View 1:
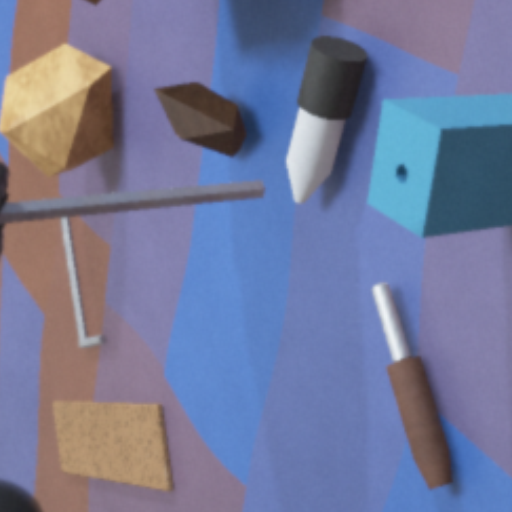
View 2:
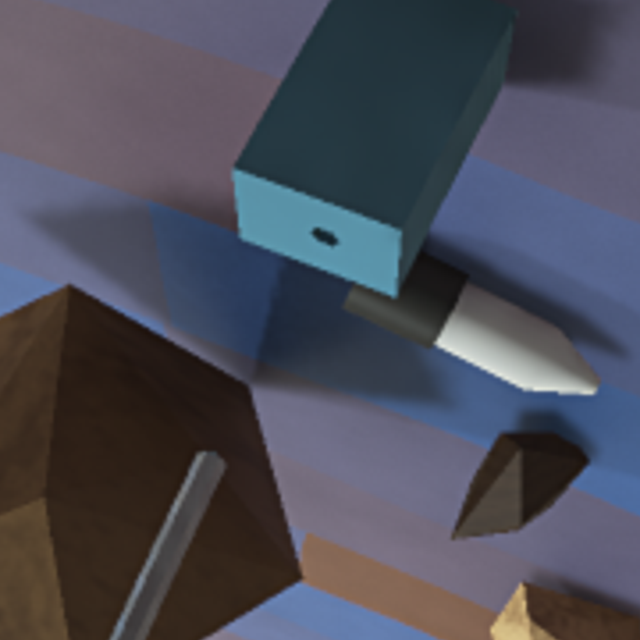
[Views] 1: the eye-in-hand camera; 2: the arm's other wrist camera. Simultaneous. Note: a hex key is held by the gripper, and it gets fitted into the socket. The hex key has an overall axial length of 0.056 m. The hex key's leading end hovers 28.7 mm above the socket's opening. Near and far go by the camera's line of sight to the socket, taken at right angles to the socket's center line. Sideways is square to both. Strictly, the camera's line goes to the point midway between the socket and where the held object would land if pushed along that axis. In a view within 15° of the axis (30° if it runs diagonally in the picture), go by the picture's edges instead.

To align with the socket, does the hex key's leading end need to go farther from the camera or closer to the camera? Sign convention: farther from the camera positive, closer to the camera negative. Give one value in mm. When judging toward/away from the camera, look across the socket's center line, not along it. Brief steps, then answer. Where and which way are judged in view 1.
View 1: tip at (260, 189), socket at (401, 173)
View 2: tip at (213, 457), socket at (325, 237)
Let g be the gap along the axis, d the offset away from view 1's camera, and s the offset downward in view 1
s ≈ 0.4 mm
In view 1 it looks 22.4 mm out along the axis: 0.8 g + 0.61 d = 22.4
In view 2 it looks -0.1 mm across the axis (right is positive): 0.59 d + 0.81 s = -0.1
Solving: g = 28.5 mm, d = -0.7 mm
Answer: 0.7
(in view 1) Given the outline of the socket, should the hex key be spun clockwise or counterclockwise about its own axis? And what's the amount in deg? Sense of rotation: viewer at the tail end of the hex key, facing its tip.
Can't tell exactly from this view: somewhere between 22° clockwise and 21° counterclockwise. I'd look again from closer, or from another side.
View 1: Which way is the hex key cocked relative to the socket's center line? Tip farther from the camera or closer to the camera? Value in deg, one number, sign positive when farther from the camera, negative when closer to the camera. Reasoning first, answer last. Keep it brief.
Tip at (260, 189)
30 mm back along its center line: (79, 206)
If it were straight, that would be at (79, 206)
The difference has a component of 0.0 px closer to the camera
At about 2.57 px/mm, that's 0.0 / 2.57 = 0.0 mm
Its tail end leans asin(0.0 / 30) = 0° that way
Answer: 0
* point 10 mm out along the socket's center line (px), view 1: (354, 178)
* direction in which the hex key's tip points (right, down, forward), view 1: [0.82, -0.09, 0.56]
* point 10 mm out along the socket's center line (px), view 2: (287, 311)
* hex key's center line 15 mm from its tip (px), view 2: (152, 585)
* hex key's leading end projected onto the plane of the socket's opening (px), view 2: (325, 234)
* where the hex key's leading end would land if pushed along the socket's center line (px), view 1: (404, 175)
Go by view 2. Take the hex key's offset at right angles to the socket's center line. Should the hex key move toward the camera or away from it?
away
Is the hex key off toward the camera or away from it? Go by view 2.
toward
